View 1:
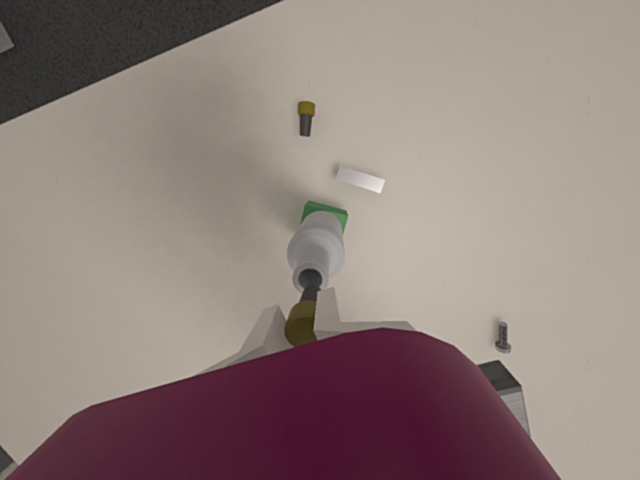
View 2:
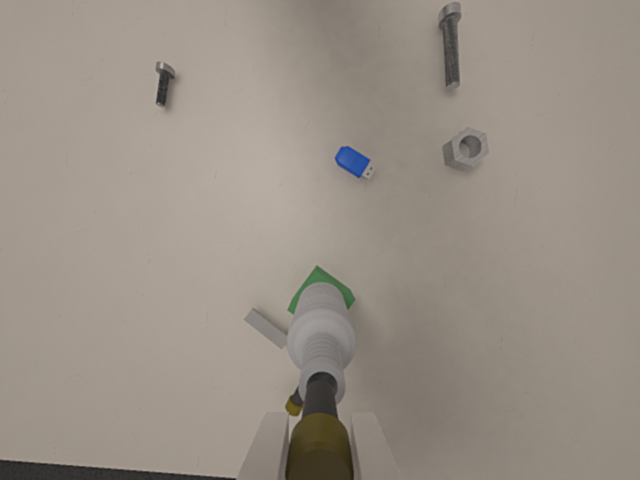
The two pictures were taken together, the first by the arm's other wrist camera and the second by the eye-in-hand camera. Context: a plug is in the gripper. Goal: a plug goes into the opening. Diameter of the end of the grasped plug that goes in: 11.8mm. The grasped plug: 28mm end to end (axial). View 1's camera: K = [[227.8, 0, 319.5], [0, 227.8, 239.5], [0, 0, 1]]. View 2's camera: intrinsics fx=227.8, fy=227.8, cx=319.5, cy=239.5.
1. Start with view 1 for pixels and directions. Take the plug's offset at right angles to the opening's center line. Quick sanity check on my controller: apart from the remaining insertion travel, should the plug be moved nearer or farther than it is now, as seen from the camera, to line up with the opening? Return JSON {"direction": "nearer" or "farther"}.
{"direction": "nearer"}

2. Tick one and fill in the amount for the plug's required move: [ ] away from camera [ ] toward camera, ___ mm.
Toward camera, 3.0 mm

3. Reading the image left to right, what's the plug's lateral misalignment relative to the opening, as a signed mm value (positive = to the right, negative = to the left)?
+2.8 mm
